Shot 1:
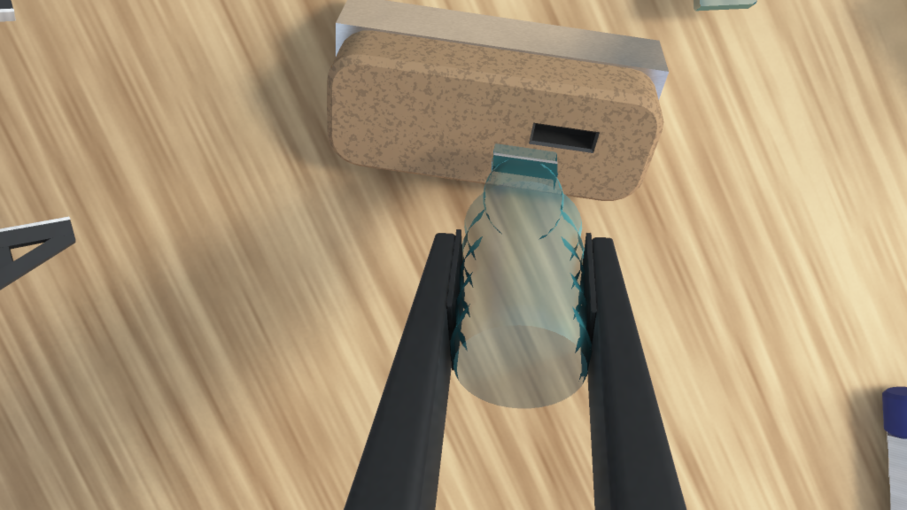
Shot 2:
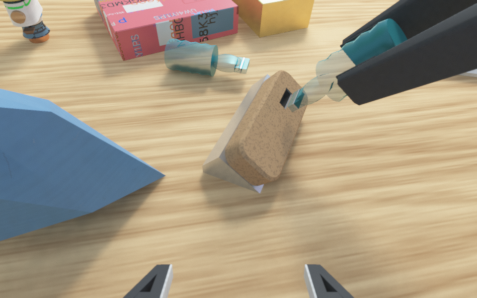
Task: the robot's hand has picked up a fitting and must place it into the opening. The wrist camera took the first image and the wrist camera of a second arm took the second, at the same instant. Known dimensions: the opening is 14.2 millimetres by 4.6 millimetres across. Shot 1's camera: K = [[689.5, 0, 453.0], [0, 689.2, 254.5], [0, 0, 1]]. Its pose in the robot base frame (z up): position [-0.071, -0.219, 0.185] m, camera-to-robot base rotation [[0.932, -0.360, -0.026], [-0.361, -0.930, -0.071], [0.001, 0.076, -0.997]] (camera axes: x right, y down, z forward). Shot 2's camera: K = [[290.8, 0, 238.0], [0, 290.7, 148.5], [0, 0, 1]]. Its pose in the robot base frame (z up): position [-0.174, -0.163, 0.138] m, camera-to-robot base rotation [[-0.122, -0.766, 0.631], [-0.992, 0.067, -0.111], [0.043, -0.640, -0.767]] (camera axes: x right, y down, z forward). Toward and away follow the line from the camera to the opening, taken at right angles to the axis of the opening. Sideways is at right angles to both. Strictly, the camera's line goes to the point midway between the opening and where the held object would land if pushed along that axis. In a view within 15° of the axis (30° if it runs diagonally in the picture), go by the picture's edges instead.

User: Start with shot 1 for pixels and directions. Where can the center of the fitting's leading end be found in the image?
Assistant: (524, 155)
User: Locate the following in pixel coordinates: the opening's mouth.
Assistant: (563, 138)
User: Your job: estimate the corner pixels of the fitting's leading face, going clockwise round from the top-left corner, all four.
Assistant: (496, 143), (555, 151), (551, 166), (493, 158)
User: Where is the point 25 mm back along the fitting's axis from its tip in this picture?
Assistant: (522, 226)
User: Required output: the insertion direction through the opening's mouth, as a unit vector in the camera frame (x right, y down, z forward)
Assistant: [0.09, -0.67, 0.74]
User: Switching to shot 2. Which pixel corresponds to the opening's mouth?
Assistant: (286, 98)
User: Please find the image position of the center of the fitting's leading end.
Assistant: (292, 102)
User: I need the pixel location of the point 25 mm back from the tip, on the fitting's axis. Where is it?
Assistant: (329, 81)
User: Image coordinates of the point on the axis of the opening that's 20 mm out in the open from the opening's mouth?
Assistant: (311, 82)
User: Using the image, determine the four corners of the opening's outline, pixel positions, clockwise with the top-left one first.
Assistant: (286, 88), (291, 94), (285, 108), (280, 102)
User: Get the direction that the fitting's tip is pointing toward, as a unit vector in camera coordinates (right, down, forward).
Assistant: [-0.61, 0.31, 0.73]
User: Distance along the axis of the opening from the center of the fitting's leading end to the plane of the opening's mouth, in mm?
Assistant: 8 mm
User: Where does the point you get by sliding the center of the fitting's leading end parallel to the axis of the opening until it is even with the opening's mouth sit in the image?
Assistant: (282, 108)
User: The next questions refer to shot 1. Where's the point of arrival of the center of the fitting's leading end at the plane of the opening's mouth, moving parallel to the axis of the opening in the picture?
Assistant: (524, 135)
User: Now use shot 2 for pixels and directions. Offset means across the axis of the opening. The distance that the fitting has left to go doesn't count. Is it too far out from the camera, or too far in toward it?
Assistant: Too far in toward the camera, 8 mm.
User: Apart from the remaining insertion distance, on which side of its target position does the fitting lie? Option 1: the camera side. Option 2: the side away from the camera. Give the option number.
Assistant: 1
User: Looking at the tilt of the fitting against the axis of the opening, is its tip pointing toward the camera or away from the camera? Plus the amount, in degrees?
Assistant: 0°
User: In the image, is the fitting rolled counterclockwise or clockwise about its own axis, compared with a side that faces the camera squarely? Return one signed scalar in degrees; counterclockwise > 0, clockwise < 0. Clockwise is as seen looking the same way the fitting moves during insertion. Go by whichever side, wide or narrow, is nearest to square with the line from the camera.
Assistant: 23
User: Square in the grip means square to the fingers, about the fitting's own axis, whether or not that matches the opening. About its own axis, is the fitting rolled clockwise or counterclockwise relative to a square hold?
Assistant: Clockwise
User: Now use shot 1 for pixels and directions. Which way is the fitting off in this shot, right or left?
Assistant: It's off to the left.
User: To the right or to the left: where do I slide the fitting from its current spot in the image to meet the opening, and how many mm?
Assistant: To the right, 9 mm
